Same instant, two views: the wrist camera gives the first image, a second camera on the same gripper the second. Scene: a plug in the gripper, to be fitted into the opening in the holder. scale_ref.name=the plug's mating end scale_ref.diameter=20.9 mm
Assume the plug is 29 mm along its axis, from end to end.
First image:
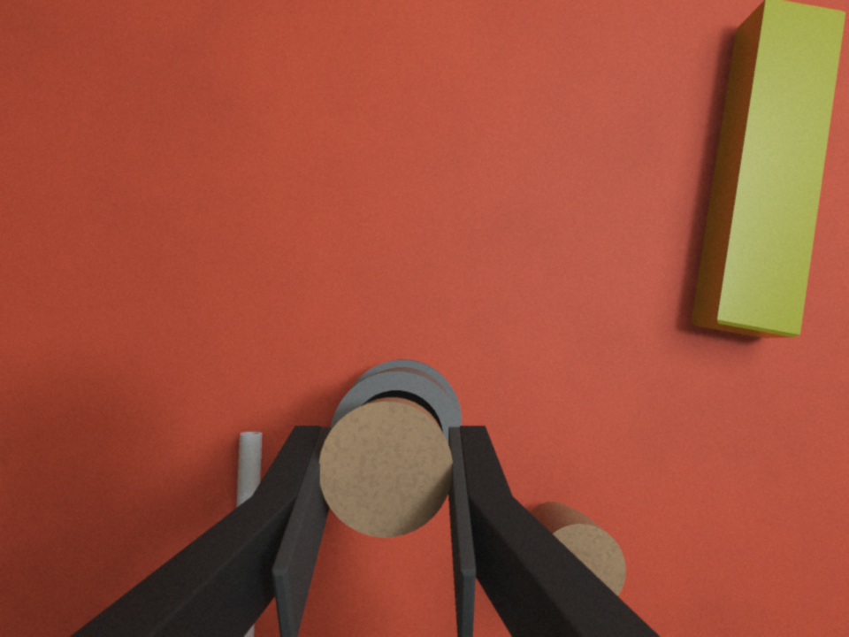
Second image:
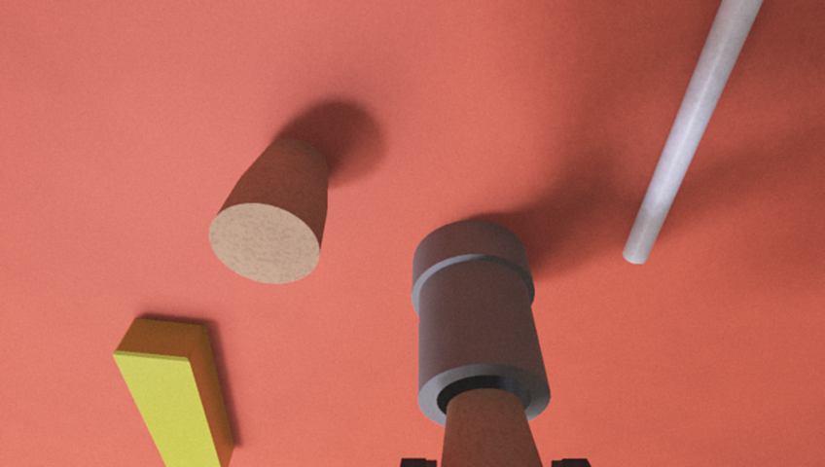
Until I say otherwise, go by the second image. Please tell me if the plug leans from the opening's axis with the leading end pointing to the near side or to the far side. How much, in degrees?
0 degrees
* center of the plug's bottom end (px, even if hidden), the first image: [395, 439]
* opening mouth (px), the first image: [396, 437]
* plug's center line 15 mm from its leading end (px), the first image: [391, 452]
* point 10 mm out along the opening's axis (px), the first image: [393, 445]
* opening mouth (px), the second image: [483, 400]
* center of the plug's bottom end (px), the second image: [484, 408]
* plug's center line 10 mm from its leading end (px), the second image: [489, 453]
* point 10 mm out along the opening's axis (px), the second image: [488, 445]
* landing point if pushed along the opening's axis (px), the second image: [483, 400]
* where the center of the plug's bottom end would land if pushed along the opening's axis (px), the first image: [396, 437]
